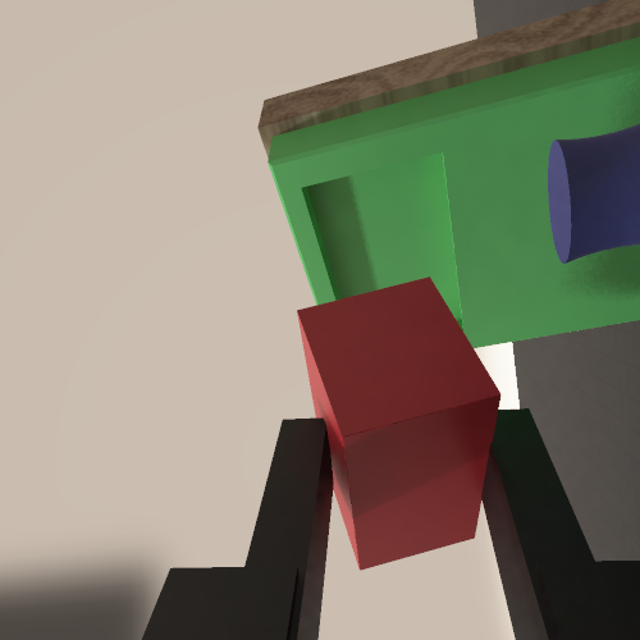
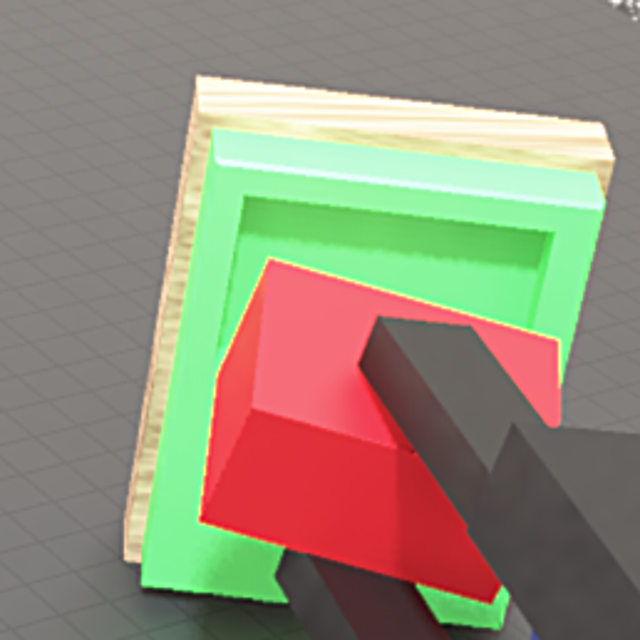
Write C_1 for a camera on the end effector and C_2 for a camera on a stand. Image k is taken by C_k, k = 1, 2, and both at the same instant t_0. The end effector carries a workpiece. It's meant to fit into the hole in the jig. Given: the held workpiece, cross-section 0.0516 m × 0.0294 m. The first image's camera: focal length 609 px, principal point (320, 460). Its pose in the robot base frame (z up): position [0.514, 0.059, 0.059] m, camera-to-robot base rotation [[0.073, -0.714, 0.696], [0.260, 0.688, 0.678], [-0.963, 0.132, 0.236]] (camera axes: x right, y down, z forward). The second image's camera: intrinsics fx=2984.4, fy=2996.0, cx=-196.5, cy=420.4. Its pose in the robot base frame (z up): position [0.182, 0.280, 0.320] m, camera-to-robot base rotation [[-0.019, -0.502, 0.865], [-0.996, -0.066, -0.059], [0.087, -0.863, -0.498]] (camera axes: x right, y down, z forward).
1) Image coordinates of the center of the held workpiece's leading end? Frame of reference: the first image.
(369, 378)
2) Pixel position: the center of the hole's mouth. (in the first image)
(391, 269)
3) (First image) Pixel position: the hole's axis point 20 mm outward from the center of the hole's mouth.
(393, 316)
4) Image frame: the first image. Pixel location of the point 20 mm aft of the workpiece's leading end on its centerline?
(395, 438)
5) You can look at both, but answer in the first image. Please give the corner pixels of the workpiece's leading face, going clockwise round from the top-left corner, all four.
(296, 310), (429, 276), (423, 430), (322, 457)
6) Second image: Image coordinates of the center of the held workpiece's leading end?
(384, 357)
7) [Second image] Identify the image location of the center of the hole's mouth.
(382, 297)
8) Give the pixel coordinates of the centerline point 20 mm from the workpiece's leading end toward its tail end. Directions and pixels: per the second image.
(379, 438)
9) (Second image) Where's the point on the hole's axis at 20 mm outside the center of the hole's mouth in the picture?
(390, 348)
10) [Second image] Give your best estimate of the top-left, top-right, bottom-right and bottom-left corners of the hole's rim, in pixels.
(243, 194), (555, 231), (516, 397), (214, 360)
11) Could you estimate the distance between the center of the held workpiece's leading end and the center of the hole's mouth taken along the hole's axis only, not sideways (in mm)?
37.5
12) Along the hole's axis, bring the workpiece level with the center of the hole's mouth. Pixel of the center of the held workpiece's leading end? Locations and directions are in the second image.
(369, 260)
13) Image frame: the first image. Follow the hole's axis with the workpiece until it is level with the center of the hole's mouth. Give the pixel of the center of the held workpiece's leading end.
(368, 285)
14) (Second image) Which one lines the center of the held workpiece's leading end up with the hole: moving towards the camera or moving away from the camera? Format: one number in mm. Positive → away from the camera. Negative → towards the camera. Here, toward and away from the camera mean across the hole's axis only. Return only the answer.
+7.9
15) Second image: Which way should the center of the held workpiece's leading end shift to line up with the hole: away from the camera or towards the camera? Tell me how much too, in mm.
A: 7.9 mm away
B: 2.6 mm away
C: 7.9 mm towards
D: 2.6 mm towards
A
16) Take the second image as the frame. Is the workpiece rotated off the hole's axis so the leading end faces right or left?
Right
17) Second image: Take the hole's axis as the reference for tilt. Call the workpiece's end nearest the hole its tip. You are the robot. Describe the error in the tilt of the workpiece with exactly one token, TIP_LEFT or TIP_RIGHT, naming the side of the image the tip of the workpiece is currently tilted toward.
TIP_RIGHT
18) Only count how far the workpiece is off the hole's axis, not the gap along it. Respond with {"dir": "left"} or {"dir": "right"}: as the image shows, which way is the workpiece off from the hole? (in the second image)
{"dir": "left"}
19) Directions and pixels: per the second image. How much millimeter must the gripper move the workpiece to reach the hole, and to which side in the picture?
1.2 mm to the right
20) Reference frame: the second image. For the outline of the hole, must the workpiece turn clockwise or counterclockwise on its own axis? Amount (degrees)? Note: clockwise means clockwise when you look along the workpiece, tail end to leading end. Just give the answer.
9 deg counterclockwise
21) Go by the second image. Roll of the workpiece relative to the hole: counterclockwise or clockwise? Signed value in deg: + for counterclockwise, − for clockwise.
-9
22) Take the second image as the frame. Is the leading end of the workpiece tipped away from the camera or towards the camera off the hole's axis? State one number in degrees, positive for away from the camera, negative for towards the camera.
-14
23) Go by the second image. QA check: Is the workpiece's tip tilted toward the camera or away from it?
The tip is tilted 14° toward the camera.
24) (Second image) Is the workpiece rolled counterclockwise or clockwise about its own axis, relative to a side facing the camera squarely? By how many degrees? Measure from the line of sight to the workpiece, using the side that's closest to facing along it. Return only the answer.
17 deg clockwise
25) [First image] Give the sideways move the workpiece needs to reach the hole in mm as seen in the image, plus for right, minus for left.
+6.5 mm
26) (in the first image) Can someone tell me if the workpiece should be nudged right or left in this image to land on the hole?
It should be nudged right.
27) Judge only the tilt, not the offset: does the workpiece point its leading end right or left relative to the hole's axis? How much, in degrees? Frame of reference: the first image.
16 deg left
